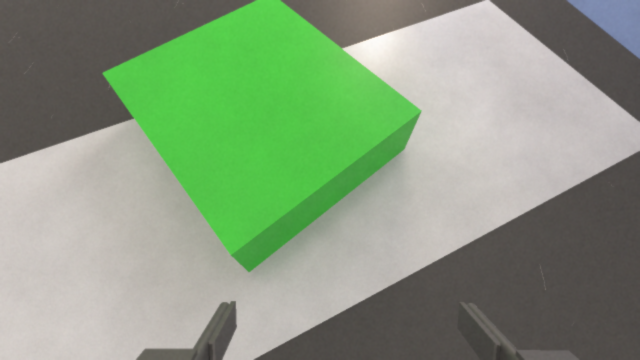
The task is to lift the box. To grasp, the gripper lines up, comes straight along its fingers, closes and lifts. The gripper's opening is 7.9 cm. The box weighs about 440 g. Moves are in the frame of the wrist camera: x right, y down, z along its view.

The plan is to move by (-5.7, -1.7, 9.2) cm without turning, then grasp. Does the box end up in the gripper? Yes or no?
No
